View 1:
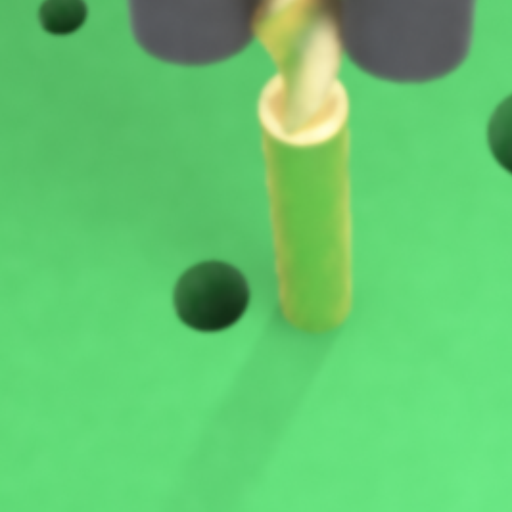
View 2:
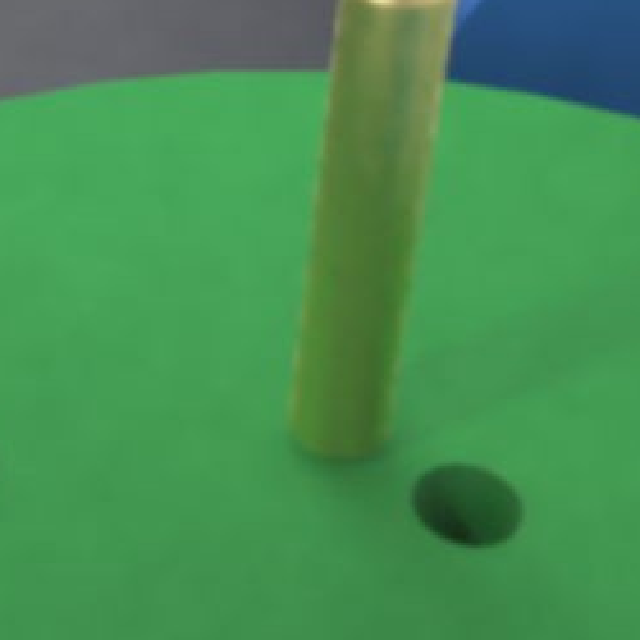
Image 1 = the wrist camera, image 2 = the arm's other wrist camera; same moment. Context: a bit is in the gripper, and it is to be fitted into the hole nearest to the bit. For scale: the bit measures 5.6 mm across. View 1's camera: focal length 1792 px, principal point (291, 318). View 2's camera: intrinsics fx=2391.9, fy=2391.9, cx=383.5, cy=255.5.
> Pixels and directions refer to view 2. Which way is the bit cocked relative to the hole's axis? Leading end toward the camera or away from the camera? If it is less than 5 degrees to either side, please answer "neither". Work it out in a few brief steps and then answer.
If it were straight, the bit would be seen about 47° from end-on
It's seen about 46° from end-on
Its top leans 47 - 46 = 1° toward the camera, so its leading end points away from the camera
=> neither
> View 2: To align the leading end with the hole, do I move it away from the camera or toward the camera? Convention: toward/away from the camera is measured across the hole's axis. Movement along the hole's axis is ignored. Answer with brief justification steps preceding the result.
View 2: leading end at (336, 429), hole at (467, 504)
View 1: leading end at (316, 303), hole at (211, 296)
Let g be the gap along the axis, d the offset away from view 2's camera, and s the offset to the right in view 2
s ≈ -8.0 mm
In view 2 it looks 2.0 mm out along the axis: 0.72 g + 0.7 d + 0.03 s = 2.0
In view 1 it looks -3.3 mm out along the axis: 0.4 g - 0.91 d + 0.09 s = -3.3
Solving: g = 0.2 mm, d = 2.9 mm
=> toward
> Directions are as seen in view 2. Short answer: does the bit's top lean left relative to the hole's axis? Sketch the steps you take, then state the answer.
Leading end at (336, 429)
20 mm back along its center line: (376, 148)
If it were straight, that would be at (399, 148)
The difference has a component of 22.6 px left
At about 19.79 px/mm, that's 22.6 / 19.79 = 1.1 mm
Its top leans asin(1.1 / 20) = 3° that way, so its leading end points right
=> yes
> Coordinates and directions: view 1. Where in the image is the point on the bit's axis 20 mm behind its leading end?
(308, 184)
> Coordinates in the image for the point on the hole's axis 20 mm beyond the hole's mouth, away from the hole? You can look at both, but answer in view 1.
(173, 186)
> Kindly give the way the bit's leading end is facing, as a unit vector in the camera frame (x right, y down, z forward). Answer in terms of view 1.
[0.04, 0.40, 0.91]
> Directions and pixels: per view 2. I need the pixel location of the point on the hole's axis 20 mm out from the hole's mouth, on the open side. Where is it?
(545, 225)
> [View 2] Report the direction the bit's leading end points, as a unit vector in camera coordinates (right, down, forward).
[-0.11, 0.76, 0.64]
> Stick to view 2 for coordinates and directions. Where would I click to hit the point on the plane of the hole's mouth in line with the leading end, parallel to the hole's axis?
(336, 433)
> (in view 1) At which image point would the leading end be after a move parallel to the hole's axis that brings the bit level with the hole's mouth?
(316, 304)
